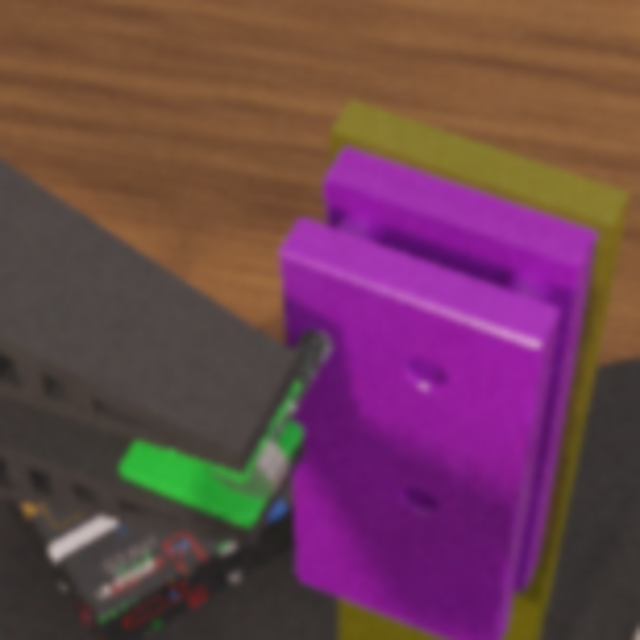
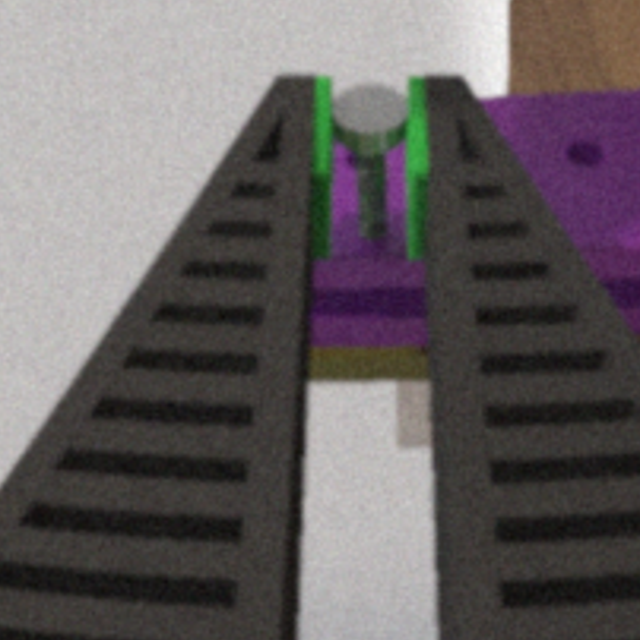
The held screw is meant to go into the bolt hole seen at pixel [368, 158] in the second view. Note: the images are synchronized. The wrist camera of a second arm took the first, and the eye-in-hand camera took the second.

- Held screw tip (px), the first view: (317, 338)
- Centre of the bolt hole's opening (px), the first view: (426, 374)
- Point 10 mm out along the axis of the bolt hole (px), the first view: (392, 437)
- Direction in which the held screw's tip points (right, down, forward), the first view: [0.41, -0.68, 0.61]
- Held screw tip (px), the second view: (373, 230)
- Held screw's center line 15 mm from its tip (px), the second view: (371, 147)
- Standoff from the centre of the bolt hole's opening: 0.1 mm
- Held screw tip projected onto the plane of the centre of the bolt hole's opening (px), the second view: (373, 231)
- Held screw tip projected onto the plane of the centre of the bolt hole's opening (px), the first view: (318, 337)
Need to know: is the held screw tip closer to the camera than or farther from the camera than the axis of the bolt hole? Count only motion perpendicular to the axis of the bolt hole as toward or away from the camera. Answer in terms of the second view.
Closer
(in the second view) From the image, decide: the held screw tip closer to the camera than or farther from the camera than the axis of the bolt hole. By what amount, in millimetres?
14.4 mm closer
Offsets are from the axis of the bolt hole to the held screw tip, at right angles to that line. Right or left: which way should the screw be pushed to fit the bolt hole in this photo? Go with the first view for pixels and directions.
It should be pushed to the right.
